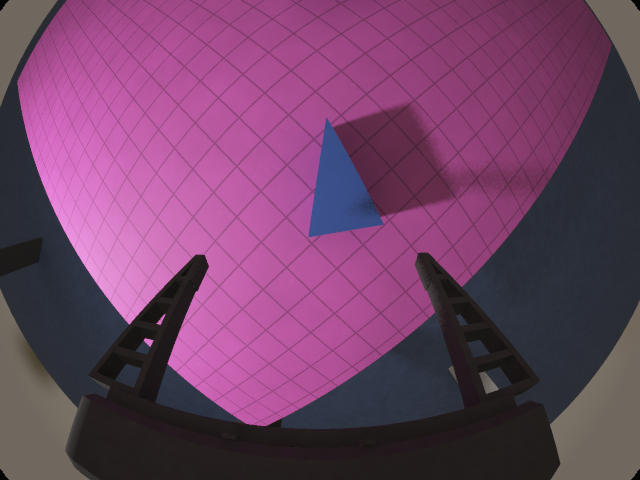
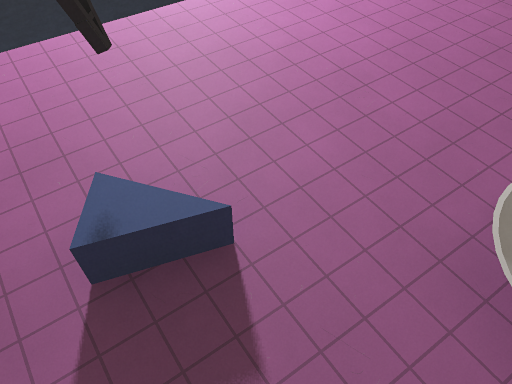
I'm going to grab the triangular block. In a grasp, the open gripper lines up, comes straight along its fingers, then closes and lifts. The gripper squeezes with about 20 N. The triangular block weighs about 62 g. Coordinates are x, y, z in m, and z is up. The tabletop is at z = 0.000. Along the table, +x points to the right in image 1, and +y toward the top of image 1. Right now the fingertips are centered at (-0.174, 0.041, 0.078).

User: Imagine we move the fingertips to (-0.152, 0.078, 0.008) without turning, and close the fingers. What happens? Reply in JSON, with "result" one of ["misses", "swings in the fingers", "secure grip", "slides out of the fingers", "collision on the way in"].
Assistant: {"result": "secure grip"}

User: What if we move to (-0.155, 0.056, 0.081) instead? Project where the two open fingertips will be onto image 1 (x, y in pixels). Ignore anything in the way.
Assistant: (235, 231) and (453, 229)

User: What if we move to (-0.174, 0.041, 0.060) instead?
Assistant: (220, 252) and (404, 250)
